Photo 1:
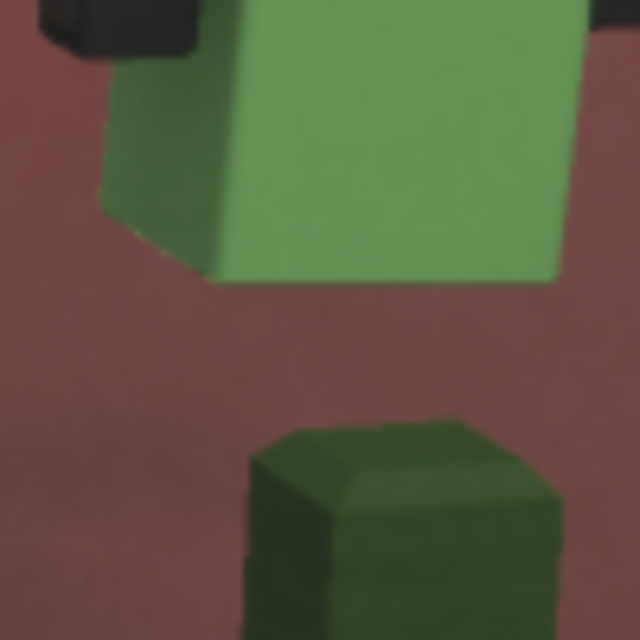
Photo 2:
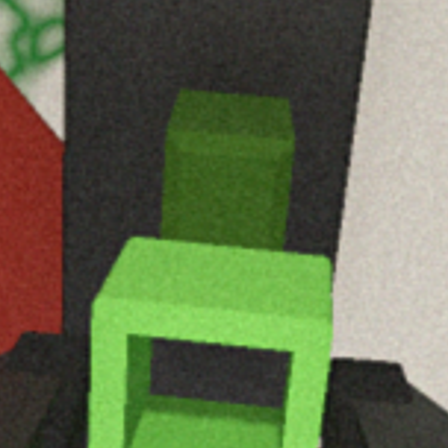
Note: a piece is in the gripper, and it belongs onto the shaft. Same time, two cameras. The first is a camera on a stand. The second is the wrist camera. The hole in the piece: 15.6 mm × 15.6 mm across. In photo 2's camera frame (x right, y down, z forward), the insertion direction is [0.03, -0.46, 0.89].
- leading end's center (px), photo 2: (221, 340)
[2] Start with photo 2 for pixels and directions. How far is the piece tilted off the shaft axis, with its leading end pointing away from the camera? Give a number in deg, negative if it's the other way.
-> 0
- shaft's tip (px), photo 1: (407, 444)
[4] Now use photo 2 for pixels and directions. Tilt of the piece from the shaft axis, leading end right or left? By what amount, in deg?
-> right, 3 degrees
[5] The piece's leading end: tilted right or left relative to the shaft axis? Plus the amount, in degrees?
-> right, 3 degrees
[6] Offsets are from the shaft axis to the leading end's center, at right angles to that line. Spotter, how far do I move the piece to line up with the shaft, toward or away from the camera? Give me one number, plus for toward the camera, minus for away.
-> +13.3 mm
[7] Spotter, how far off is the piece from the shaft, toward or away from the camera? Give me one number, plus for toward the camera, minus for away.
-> -13.3 mm
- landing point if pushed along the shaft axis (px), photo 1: (317, 395)
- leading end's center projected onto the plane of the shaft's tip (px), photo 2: (223, 310)
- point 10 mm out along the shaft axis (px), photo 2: (223, 228)
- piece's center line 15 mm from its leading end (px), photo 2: (208, 398)
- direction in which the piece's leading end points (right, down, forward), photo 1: [-0.04, 0.92, 0.39]
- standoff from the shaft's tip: 9.3 mm
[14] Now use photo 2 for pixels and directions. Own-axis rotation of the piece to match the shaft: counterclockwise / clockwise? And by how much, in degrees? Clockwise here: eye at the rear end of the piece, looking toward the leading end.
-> 0 degrees
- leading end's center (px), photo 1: (324, 246)
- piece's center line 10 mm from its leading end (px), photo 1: (342, 84)
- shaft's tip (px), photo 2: (225, 202)
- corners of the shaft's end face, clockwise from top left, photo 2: (181, 152), (276, 160), (266, 250), (176, 243)
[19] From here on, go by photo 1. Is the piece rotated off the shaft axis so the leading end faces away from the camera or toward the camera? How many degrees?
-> toward, 1 degree
